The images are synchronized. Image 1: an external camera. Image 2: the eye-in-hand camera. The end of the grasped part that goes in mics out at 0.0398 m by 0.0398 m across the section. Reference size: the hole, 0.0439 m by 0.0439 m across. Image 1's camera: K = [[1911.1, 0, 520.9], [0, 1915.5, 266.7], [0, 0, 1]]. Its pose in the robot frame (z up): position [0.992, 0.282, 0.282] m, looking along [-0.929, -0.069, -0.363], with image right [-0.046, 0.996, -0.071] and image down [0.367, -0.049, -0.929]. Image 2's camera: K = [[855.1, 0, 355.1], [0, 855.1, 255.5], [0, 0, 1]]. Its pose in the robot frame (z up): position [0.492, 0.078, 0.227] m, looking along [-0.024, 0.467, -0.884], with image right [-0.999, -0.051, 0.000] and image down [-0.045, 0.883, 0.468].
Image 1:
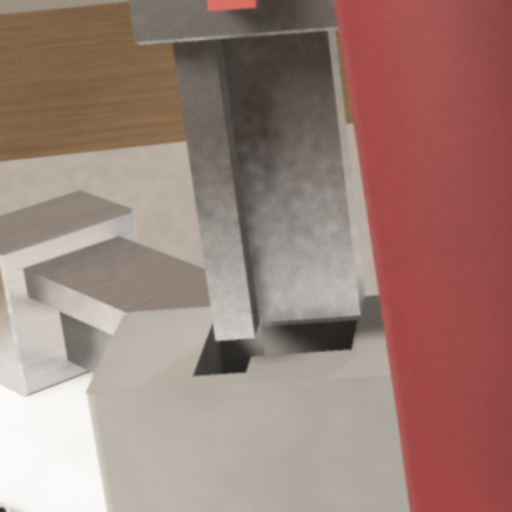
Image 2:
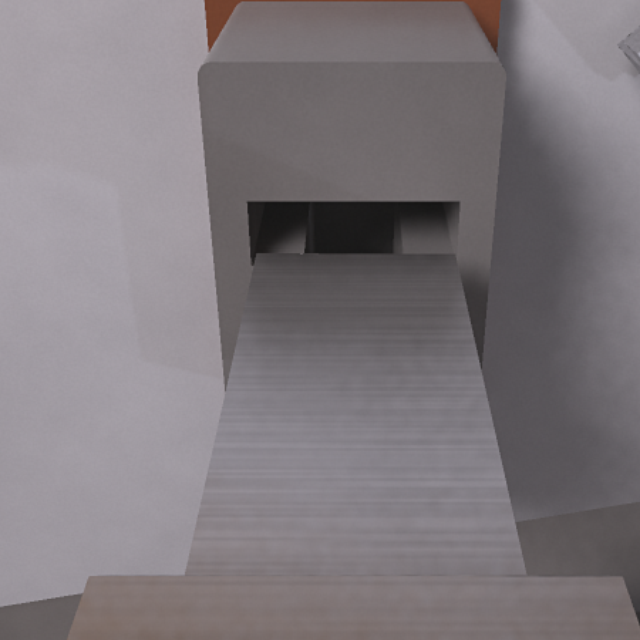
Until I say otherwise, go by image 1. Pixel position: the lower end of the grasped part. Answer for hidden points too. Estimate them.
(294, 308)
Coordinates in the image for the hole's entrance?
(279, 339)
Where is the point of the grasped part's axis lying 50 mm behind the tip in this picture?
(272, 142)
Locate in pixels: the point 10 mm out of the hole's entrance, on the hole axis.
(275, 307)
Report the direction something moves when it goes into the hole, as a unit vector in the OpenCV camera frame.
[0.07, 0.93, 0.36]
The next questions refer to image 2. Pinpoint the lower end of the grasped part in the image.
(355, 337)
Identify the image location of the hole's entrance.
(353, 293)
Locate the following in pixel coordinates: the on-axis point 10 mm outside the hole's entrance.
(353, 317)
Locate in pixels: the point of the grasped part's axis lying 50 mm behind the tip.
(355, 509)
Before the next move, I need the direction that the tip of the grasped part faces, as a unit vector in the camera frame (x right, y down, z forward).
[0.00, -0.46, 0.89]
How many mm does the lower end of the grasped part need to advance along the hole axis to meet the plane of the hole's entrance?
9 mm
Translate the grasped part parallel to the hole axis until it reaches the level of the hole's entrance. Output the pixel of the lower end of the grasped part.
(355, 313)
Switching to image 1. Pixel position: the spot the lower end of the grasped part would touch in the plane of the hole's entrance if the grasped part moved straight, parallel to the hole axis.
(297, 337)
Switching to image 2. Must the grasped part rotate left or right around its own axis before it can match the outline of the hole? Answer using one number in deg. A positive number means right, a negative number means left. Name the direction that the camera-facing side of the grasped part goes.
0.0
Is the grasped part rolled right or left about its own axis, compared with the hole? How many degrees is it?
0.0 degrees
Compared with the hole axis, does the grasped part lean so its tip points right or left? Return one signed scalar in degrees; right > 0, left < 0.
0.0
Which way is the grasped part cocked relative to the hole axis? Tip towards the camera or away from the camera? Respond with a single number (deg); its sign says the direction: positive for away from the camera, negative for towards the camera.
+0.2
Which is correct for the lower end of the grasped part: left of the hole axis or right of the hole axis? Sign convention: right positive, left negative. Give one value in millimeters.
0
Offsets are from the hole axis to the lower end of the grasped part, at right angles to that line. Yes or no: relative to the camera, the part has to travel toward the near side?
Yes
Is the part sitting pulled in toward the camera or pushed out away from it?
Pushed out away from the camera, 5 mm.
